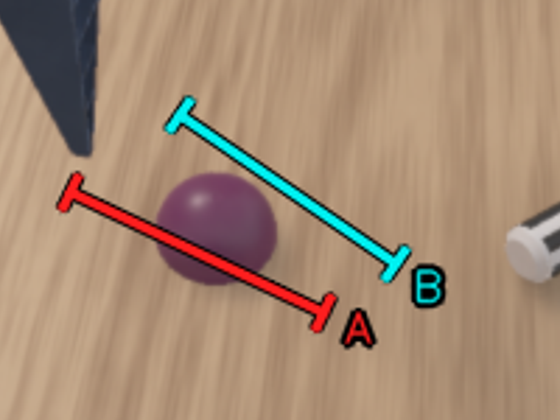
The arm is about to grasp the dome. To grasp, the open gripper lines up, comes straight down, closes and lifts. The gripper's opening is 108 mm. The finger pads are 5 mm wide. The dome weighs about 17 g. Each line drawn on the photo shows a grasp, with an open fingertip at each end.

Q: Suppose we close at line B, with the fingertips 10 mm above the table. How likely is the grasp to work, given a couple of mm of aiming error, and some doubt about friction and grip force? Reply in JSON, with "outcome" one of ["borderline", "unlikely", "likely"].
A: {"outcome": "unlikely"}
